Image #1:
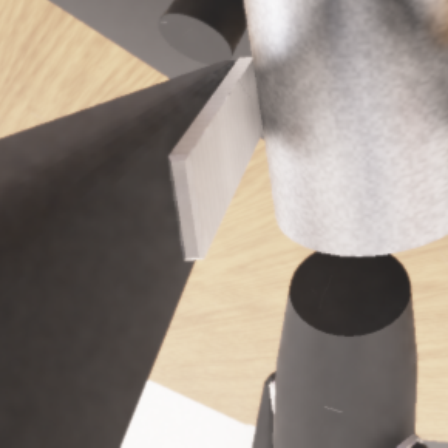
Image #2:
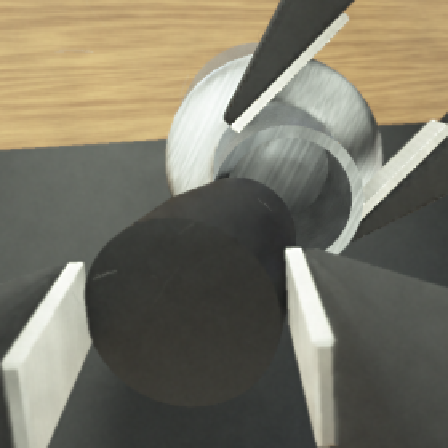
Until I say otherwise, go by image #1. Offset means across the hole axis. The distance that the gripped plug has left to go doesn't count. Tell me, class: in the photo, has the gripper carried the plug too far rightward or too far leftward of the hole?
It has carried it too far leftward.
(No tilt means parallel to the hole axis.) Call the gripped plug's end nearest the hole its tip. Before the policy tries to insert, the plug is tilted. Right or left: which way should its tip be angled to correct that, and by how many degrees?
Left, 7.0 degrees
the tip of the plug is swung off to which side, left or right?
right
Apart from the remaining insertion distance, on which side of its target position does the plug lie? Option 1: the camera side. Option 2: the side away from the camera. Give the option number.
2
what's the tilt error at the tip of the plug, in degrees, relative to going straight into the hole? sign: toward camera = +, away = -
+11.3°
